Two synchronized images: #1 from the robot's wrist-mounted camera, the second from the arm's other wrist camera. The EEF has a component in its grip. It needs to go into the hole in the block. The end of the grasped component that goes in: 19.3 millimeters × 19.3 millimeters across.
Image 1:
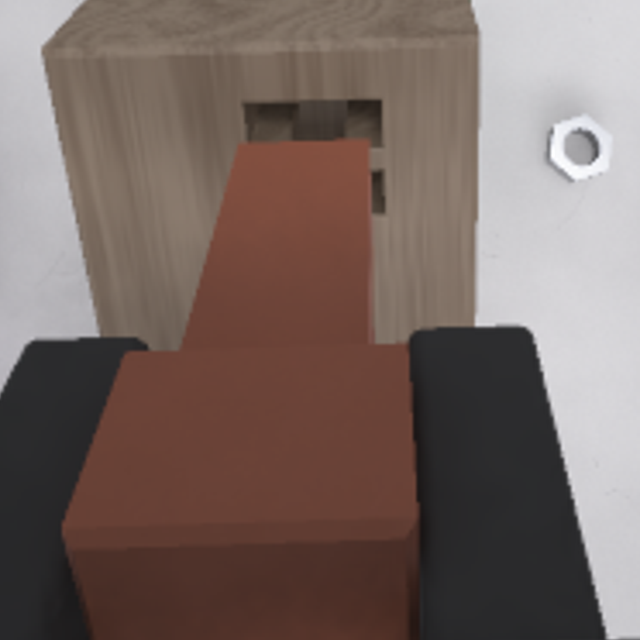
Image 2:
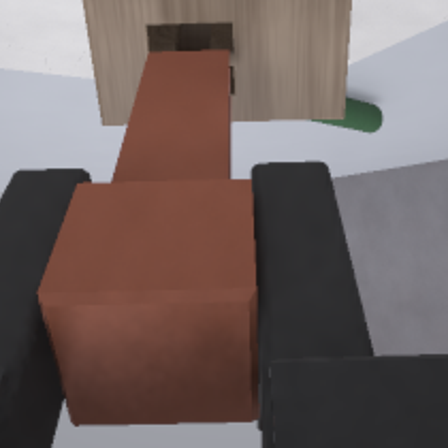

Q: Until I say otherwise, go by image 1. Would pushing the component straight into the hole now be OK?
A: Yes. It's lined up and straight, so slide it straight in.
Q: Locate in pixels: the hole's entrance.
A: (316, 162)
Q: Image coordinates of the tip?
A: (308, 196)
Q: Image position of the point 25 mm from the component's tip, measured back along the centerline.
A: (294, 311)
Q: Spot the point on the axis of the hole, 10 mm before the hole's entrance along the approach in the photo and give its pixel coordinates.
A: (311, 196)
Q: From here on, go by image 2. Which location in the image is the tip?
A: (191, 85)
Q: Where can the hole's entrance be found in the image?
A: (191, 61)
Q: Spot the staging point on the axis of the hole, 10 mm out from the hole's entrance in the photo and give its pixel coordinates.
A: (189, 83)
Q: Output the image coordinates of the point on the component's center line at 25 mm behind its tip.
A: (182, 156)
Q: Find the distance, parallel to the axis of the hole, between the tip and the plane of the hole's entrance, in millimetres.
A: 10.3 mm
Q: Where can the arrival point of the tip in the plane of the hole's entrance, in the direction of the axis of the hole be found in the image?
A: (193, 62)
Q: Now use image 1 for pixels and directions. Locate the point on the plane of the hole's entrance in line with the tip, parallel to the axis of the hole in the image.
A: (312, 160)
